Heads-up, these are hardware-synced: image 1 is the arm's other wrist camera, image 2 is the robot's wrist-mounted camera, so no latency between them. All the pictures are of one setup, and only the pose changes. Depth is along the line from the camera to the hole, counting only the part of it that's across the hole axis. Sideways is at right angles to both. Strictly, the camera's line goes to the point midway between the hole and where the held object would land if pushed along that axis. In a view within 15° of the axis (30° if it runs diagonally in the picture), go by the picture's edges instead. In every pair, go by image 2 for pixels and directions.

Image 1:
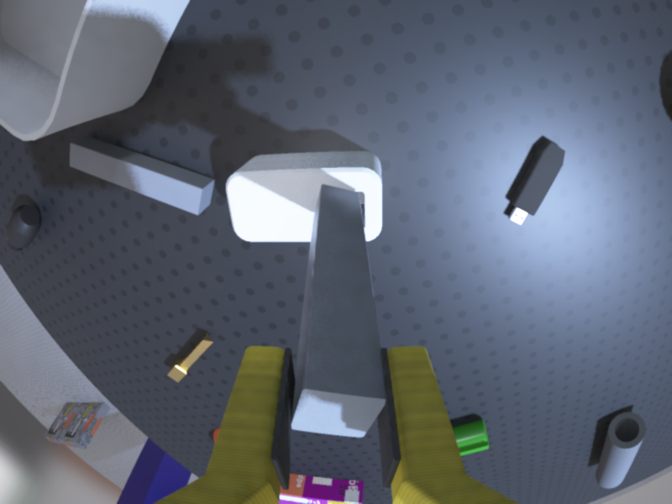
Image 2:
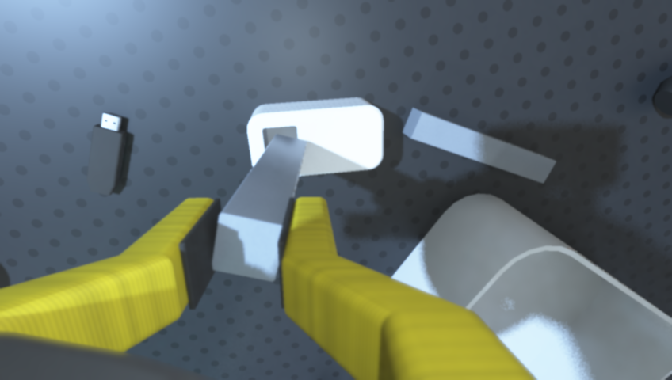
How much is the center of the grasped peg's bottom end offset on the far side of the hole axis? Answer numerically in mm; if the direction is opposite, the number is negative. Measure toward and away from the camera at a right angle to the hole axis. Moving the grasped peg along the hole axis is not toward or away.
3.1
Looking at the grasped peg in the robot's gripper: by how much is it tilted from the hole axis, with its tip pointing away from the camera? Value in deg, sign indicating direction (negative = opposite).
2
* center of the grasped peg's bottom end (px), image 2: [288, 152]
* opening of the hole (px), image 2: [281, 144]
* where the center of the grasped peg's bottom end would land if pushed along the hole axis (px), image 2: [288, 150]
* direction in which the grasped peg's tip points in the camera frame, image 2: [-0.02, -0.33, 0.94]

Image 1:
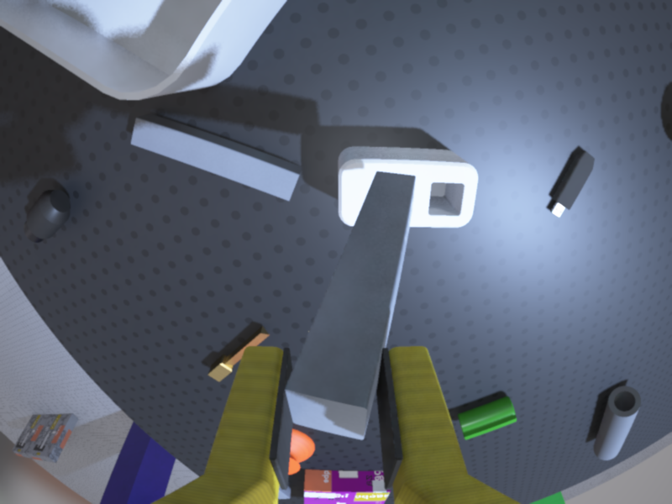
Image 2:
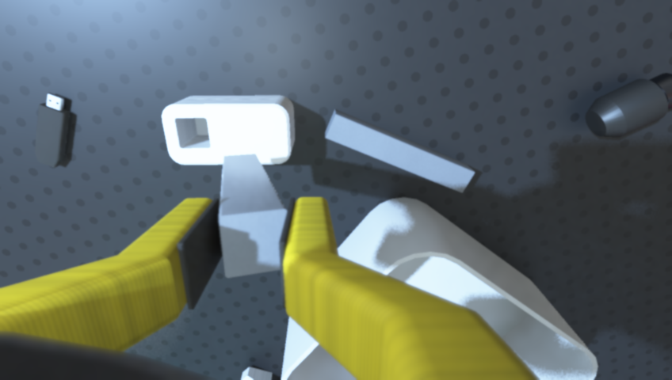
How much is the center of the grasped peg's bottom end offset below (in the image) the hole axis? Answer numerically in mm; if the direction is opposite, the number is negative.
10.8
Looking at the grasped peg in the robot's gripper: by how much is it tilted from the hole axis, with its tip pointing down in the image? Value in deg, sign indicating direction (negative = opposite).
9
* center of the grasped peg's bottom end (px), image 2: [241, 170]
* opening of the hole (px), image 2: [193, 133]
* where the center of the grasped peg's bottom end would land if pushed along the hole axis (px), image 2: [251, 154]
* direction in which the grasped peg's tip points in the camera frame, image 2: [-0.28, -0.23, 0.93]

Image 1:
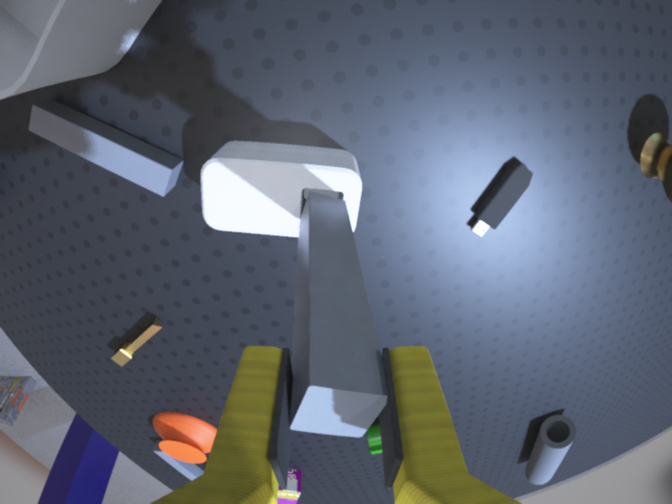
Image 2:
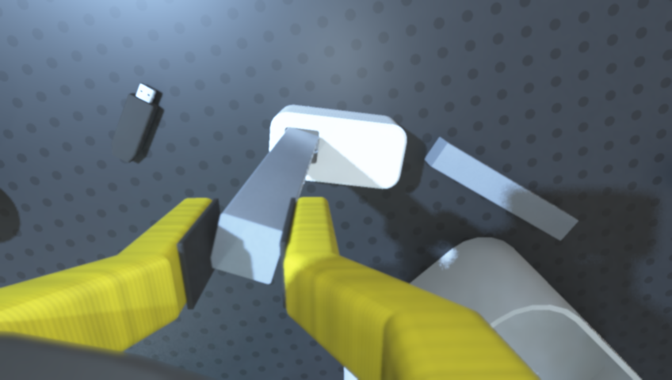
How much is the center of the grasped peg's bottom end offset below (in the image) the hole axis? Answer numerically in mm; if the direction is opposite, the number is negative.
-0.4
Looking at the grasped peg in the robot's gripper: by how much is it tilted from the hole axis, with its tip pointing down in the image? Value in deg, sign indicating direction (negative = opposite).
-2
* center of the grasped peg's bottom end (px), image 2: [299, 146]
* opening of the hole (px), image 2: [301, 145]
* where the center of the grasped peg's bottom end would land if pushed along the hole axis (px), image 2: [300, 144]
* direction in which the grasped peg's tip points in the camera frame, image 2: [0.04, -0.37, 0.93]

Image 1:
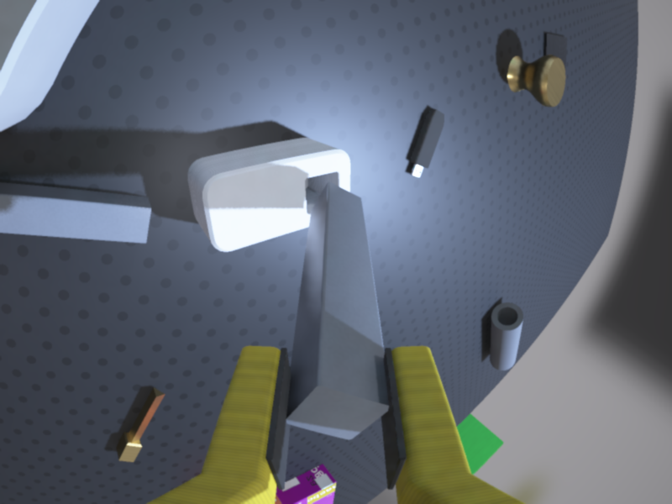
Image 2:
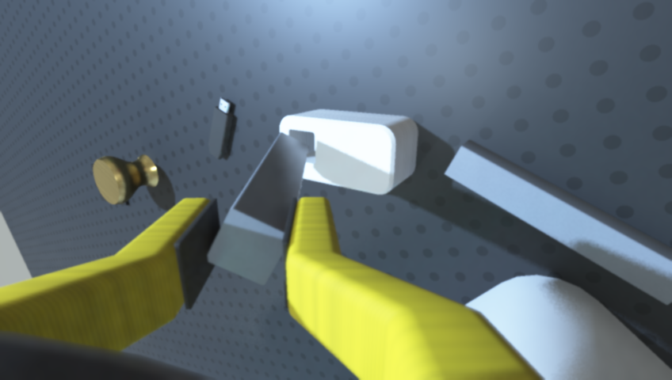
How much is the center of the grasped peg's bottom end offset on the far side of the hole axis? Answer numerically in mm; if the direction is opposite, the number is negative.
-2.1
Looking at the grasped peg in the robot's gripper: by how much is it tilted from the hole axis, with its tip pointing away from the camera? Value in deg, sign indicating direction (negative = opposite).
32
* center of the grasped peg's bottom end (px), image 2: [288, 152]
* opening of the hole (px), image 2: [301, 146]
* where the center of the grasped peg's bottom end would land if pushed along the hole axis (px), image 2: [305, 146]
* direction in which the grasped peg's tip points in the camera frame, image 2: [-0.02, -0.33, 0.94]

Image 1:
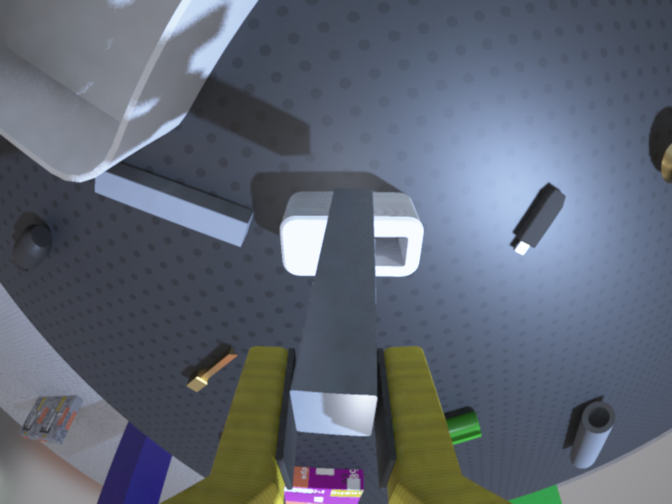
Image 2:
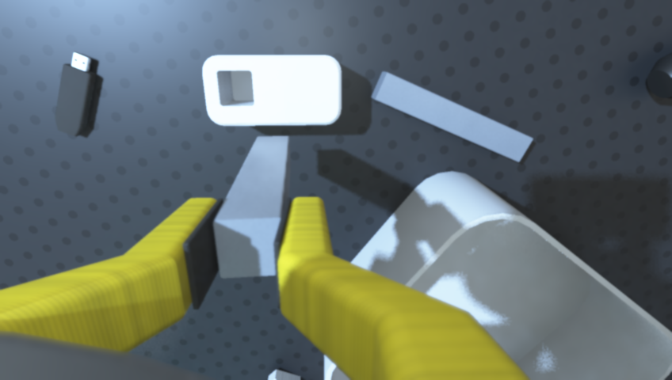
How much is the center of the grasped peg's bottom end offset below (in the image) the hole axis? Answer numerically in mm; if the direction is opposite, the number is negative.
26.3
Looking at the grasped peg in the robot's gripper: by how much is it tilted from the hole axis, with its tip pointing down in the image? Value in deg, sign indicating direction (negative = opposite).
0
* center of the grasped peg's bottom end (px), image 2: [274, 152]
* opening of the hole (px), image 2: [235, 88]
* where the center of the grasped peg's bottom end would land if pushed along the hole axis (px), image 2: [276, 146]
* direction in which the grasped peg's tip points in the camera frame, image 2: [-0.10, -0.34, 0.94]

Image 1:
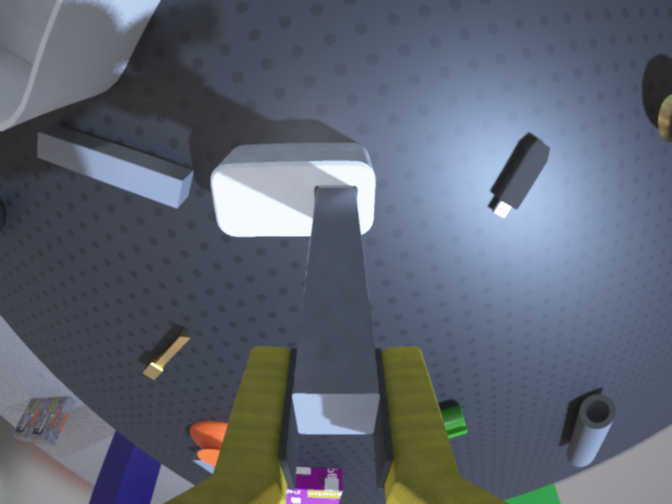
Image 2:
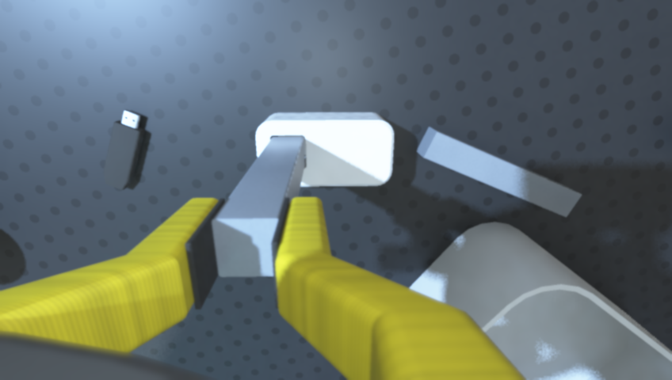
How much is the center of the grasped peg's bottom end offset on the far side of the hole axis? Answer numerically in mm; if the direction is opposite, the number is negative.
0.0
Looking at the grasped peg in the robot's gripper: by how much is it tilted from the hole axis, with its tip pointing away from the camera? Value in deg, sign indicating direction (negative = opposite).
0
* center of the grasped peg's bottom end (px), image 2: [288, 152]
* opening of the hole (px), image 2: [288, 152]
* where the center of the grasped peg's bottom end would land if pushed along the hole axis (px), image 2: [288, 152]
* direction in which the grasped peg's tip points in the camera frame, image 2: [-0.02, -0.33, 0.94]
